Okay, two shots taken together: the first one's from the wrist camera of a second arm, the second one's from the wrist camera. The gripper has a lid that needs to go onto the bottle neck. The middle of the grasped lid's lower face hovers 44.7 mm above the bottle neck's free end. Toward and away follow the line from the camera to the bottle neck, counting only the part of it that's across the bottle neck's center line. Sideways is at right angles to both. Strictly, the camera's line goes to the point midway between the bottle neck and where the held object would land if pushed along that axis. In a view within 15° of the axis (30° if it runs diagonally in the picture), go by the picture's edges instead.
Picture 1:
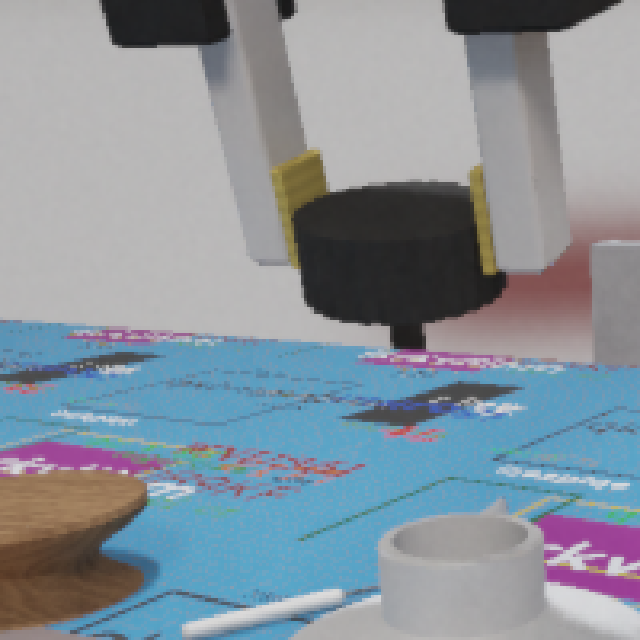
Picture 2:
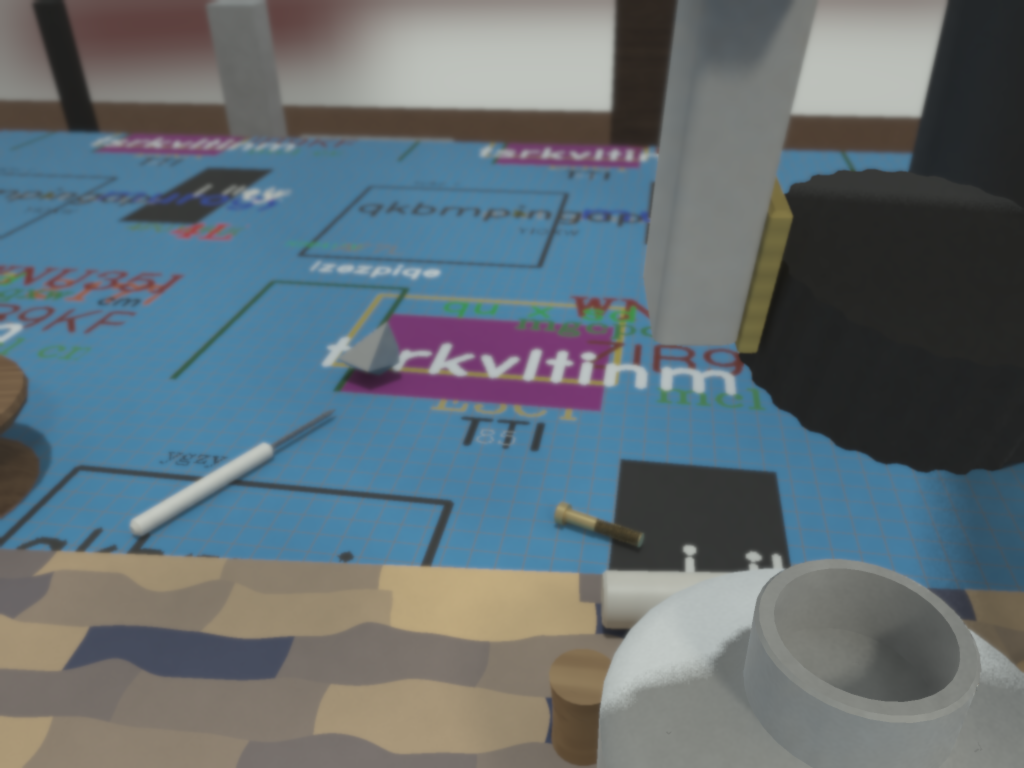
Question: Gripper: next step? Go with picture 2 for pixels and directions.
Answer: Swing the lid's back end 10° left and 9° farther from the camera, pivoting on its leading end. Shift the lid 5.1 mm right and 4.4 mm farther from the camera. Then push it straight on.

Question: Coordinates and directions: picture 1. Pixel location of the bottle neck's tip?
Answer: [460, 536]

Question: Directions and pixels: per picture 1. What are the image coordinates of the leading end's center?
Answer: [406, 288]

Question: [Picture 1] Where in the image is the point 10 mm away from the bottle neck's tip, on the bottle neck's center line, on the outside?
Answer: [456, 483]

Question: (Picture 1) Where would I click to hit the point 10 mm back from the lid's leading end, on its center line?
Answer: [400, 231]

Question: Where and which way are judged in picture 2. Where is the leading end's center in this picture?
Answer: [888, 357]

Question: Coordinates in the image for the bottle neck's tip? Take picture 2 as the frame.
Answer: [864, 629]

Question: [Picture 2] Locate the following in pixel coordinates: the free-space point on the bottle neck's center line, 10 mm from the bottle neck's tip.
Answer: [878, 576]

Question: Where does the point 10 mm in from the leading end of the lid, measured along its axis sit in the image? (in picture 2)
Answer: [924, 284]

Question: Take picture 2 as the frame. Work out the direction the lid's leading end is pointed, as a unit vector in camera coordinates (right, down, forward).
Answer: [-0.07, 0.73, 0.68]

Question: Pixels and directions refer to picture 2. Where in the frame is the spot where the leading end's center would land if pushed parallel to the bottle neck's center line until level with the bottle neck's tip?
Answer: [821, 637]

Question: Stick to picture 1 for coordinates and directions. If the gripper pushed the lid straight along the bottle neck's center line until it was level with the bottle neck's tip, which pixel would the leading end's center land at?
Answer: [424, 536]

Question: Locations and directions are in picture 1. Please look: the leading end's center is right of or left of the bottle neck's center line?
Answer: left

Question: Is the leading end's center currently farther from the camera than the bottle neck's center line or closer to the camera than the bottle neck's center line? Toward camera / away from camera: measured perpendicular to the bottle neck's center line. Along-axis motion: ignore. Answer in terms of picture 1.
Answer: farther

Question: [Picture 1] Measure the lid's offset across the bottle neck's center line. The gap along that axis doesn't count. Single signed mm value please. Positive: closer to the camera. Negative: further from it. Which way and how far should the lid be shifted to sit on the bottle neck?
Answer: 1.8
